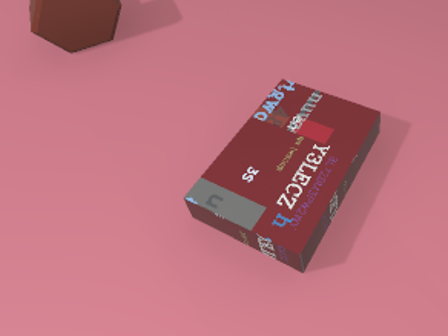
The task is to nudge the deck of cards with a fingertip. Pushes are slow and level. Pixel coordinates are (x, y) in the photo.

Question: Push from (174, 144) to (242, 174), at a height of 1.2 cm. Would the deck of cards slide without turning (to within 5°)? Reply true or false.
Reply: false
